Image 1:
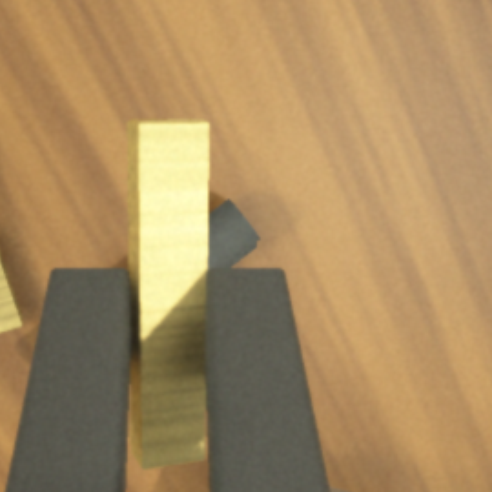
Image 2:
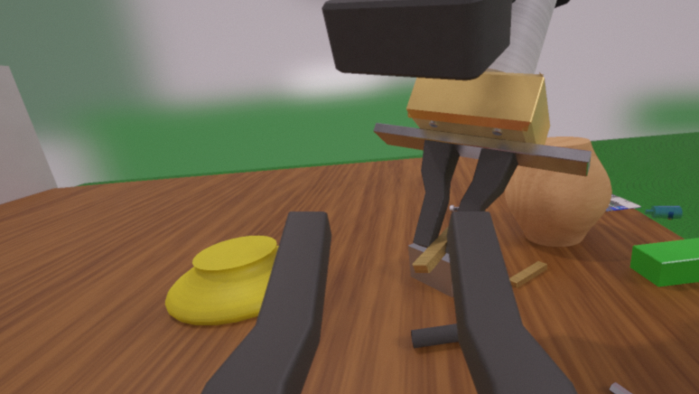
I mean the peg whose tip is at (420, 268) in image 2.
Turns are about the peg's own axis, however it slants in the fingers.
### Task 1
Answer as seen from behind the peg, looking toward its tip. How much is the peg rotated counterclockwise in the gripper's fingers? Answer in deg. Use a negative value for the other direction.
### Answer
-19.1
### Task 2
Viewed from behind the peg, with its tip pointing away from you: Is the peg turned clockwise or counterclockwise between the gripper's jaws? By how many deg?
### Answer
19.1° clockwise
